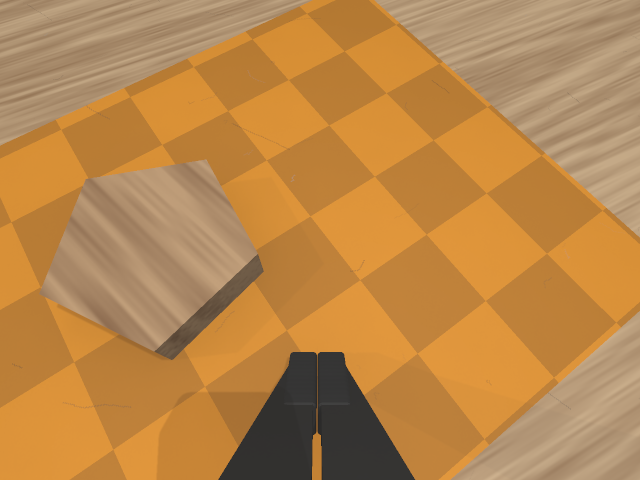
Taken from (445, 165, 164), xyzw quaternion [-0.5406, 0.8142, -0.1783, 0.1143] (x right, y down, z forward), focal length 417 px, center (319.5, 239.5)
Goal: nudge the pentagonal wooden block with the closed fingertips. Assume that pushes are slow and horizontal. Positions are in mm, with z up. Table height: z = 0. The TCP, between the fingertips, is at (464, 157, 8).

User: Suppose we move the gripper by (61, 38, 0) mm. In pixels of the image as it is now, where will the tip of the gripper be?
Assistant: (170, 258)

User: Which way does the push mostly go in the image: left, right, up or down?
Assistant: left

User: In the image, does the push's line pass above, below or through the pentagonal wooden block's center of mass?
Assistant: Through it

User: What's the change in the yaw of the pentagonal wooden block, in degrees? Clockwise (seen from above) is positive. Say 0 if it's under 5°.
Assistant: 0

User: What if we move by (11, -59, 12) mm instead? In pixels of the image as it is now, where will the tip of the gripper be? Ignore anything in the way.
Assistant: (451, 268)

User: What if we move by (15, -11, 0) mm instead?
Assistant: (329, 314)

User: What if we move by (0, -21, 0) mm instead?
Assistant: (369, 341)
